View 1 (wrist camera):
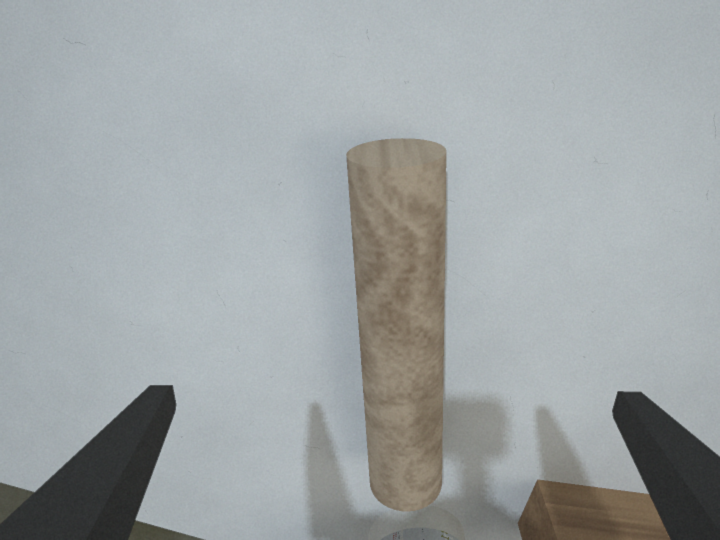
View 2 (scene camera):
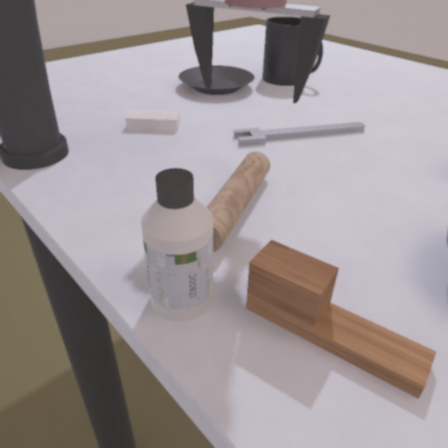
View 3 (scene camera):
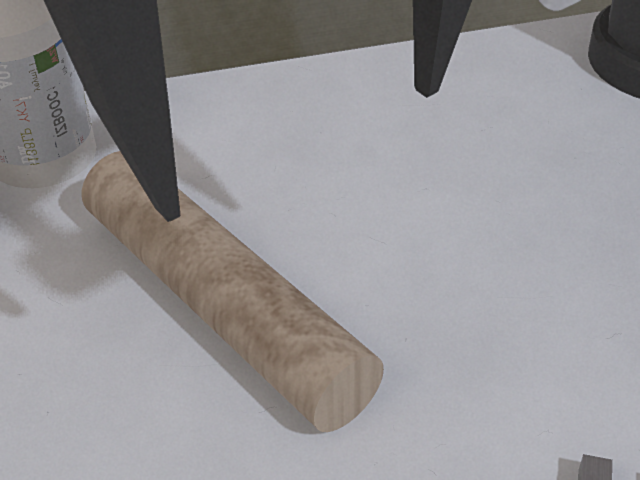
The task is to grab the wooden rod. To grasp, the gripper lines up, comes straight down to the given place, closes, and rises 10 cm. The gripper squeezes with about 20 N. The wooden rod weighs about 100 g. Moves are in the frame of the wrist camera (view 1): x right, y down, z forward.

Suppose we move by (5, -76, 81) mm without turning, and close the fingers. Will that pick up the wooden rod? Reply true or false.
true
